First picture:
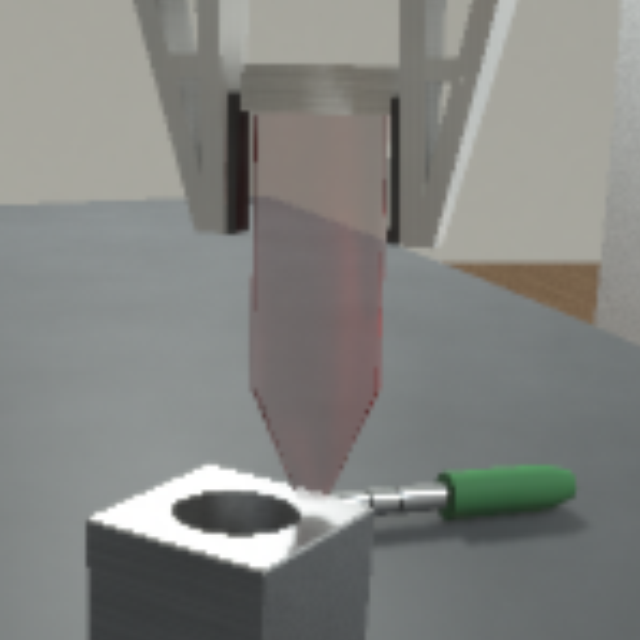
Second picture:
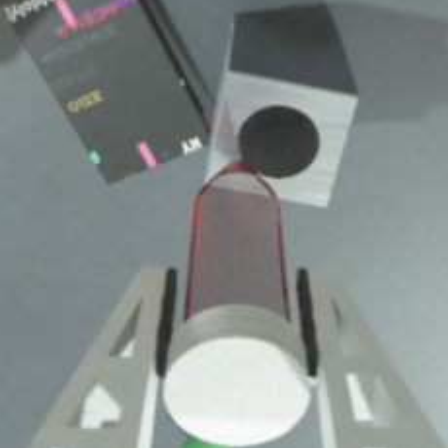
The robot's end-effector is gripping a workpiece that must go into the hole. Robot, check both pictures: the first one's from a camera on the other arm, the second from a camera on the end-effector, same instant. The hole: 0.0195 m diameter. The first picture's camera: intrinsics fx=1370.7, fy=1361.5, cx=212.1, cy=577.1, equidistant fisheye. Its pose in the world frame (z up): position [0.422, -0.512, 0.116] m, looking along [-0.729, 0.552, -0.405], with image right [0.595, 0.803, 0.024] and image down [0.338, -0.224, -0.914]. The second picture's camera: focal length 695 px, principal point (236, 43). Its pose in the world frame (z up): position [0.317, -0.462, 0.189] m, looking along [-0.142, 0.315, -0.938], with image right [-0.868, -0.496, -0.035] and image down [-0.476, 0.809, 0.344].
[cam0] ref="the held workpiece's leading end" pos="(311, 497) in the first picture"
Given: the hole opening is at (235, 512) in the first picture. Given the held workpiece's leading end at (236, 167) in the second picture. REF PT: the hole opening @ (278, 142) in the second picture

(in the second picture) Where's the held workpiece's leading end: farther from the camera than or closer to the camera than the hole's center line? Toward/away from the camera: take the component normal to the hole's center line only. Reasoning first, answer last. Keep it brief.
The second picture: tip at (236, 167), hole at (278, 142)
The first picture: tip at (311, 497), hole at (235, 512)
Let g be the gap along the axis, d the offset away from the second picture's camera, and s the offset to the right in the second picture
s ≈ -9.7 mm
In the second picture it looks 5.4 mm out along the axis: 0.47 g + 0.88 d + 0.05 s = 5.4
In the first picture it looks 2.6 mm out along the axis: 0.93 g + 0.33 d + 0.14 s = 2.6
Solving: g = 2.3 mm, d = 5.4 mm
Final answer: Farther
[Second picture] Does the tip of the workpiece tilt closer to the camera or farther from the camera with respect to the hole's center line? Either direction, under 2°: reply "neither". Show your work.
If it were straight, the workpiece would be seen about 30° from end-on
It's seen about 33° from end-on
Its back end leans 33 - 30 = 3° farther from the camera, so its tip points closer to the camera
Final answer: Closer
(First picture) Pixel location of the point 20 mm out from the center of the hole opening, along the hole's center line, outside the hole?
(239, 381)
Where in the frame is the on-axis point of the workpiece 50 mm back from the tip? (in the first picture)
(320, 156)
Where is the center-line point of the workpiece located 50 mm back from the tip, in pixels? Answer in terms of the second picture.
(236, 328)
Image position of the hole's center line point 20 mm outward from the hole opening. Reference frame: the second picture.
(280, 188)
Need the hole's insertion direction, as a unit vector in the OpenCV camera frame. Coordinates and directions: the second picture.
[0.03, -0.34, 0.94]
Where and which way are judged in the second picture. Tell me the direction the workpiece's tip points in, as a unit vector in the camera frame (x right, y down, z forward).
[0.00, -0.38, 0.92]
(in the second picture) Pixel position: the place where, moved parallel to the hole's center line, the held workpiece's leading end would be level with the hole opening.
(237, 162)
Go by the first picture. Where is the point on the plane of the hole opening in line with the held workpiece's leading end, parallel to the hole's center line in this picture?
(310, 511)
